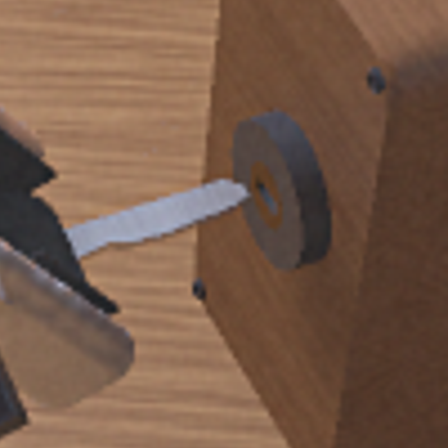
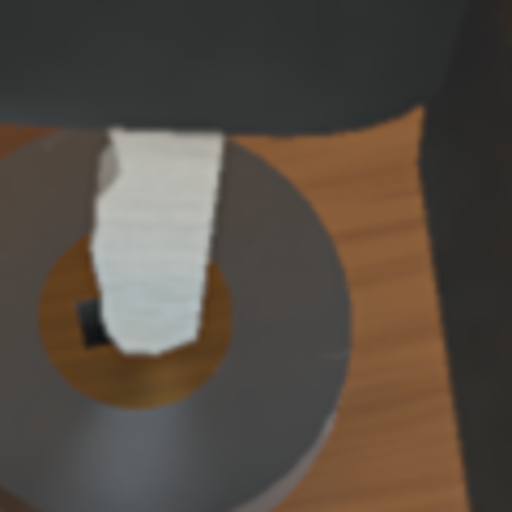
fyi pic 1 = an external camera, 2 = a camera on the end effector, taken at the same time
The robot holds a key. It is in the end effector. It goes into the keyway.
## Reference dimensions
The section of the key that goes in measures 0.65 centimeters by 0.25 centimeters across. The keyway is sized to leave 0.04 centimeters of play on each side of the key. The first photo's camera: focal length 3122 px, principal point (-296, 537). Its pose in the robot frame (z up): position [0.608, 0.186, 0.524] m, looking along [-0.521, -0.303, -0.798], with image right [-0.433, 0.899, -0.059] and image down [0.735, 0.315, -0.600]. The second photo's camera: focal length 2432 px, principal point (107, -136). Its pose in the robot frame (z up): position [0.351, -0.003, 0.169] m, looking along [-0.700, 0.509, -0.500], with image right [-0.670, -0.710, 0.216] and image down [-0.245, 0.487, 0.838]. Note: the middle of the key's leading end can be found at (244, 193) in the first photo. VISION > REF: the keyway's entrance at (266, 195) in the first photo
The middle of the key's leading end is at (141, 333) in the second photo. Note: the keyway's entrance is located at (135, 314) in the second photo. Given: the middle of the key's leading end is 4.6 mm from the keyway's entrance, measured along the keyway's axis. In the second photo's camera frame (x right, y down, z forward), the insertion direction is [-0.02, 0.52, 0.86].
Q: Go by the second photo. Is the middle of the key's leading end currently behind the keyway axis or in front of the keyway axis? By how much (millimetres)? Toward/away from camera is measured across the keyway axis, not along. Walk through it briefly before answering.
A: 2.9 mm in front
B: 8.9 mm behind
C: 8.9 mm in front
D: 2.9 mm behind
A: The second photo: leading end at (141, 333), keyway at (135, 314)
The first photo: leading end at (244, 193), keyway at (266, 195)
Let g be the gap along the axis, d the offset away from the second photo's camera, and s the offset to the right in the second photo
s ≈ 0.4 mm
In the second photo it looks -1.1 mm out along the axis: 0.35 g + 0.94 d = -1.1
In the first photo it looks 3.4 mm out along the axis: 0.94 g + 0.33 d + 0.13 s = 3.4
Solving: g = 4.6 mm, d = -2.9 mm
So: A
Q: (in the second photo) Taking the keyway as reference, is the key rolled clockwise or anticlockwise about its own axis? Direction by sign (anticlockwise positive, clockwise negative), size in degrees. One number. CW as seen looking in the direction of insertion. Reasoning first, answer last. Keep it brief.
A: Across its leading end, its midline runs from (125, 332) to (157, 334)
Matched to the keyway, that would run from (125, 336) to (156, 330)
So it's rolled about 15° clockwise
So: -15
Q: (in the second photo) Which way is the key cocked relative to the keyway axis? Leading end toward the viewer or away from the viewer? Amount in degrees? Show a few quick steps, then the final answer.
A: If it were straight, the key would be seen about 20° from end-on
It's seen about 20° from end-on
Its back end leans 20 - 20 = 0°
So: 0°
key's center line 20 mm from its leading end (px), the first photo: (140, 226)
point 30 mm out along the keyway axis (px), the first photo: (109, 244)
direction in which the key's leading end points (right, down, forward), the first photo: [0.94, -0.31, 0.16]
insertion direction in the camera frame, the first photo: [0.94, -0.30, 0.16]
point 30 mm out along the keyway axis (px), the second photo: (153, 113)
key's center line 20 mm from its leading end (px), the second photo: (151, 205)
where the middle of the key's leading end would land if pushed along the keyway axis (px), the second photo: (138, 358)
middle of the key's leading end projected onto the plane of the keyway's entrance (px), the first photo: (268, 186)
